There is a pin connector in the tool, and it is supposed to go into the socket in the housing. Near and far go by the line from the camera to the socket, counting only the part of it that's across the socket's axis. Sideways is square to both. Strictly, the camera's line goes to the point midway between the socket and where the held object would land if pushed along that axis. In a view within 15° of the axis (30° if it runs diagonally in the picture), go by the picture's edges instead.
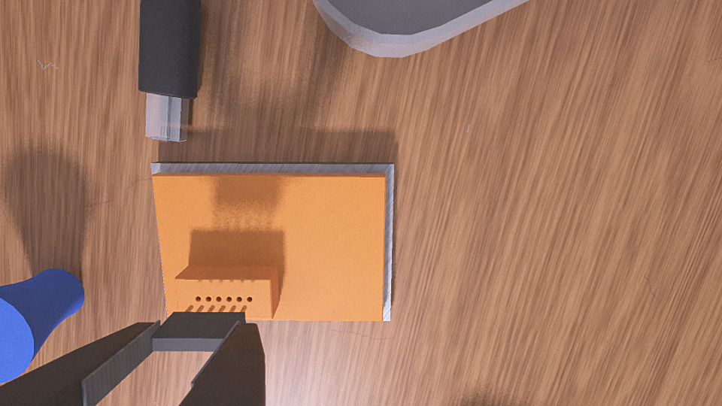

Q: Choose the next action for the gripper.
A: It's lined up and straight, so guide it straight in.
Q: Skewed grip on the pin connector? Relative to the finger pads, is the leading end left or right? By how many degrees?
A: 0 deg
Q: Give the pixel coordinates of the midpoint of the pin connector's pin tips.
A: (218, 306)
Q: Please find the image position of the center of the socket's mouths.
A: (223, 299)
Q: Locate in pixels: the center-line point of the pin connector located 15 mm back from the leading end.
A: (201, 330)
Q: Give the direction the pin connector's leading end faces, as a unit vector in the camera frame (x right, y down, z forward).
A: [0.01, -0.23, 0.97]
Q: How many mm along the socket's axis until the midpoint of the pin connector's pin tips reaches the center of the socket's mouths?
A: 6 mm
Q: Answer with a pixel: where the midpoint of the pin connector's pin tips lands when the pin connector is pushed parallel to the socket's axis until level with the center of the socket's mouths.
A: (223, 299)
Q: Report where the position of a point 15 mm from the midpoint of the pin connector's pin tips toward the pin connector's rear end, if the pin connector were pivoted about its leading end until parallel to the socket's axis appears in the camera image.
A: (200, 330)
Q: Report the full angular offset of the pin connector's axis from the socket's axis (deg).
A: 0
